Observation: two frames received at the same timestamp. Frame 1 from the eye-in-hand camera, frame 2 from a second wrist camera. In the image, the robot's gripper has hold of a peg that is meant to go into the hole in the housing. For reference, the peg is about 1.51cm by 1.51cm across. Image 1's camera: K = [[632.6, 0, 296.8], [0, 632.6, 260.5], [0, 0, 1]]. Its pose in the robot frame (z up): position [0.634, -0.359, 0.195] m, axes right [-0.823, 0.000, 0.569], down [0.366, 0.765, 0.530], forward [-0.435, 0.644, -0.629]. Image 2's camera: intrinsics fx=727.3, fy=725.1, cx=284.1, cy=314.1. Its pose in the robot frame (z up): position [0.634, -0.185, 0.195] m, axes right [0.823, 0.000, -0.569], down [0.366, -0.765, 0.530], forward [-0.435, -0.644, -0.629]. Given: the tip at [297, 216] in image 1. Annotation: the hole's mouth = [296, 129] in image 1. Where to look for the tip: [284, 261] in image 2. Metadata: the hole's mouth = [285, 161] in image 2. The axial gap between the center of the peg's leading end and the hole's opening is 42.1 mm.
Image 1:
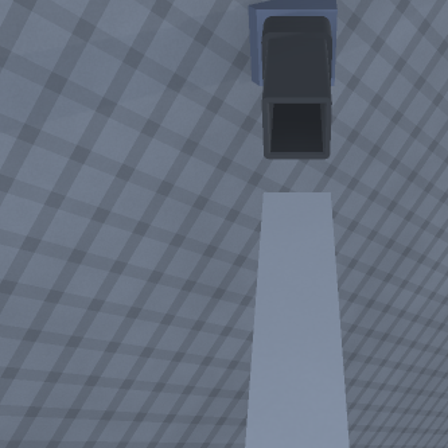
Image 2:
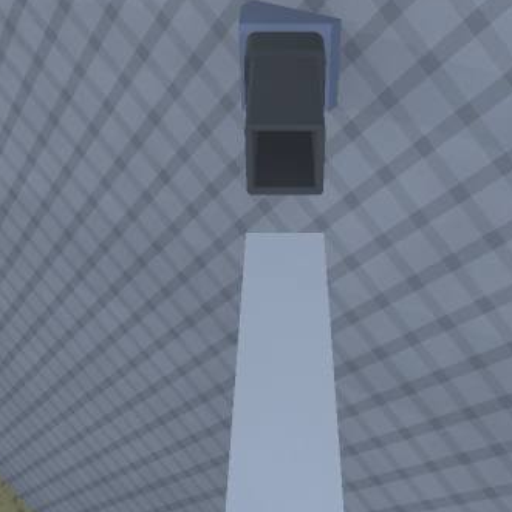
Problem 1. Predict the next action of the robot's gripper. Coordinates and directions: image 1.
It's lined up and straight, so slide it straight in.

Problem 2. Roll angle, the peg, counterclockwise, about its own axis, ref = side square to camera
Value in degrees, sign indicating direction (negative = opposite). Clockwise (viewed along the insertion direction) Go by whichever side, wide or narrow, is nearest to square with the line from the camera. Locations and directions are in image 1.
0
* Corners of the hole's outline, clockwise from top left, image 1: [269, 104], [324, 104], [323, 153], [270, 153]
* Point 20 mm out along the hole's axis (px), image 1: [296, 166]
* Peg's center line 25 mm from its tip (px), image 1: [297, 289]
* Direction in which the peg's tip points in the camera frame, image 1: [0.00, -0.64, 0.76]
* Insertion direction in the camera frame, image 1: [0.00, -0.64, 0.76]
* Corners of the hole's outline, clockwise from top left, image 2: [253, 132], [317, 132], [315, 188], [254, 188]
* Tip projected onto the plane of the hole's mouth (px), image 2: [284, 161]
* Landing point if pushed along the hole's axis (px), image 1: [297, 129]
